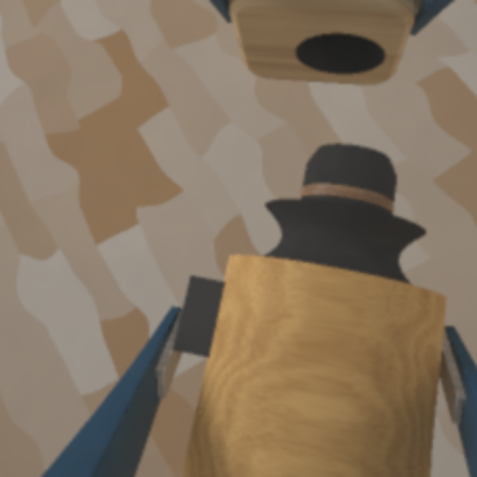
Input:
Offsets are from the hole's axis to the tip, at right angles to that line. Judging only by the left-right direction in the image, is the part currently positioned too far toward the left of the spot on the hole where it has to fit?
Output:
No
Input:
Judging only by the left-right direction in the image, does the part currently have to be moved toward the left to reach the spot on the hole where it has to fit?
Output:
Yes
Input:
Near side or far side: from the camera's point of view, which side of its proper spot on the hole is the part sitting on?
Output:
Far side
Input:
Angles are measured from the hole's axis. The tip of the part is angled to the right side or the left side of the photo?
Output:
It is angled to the right side.
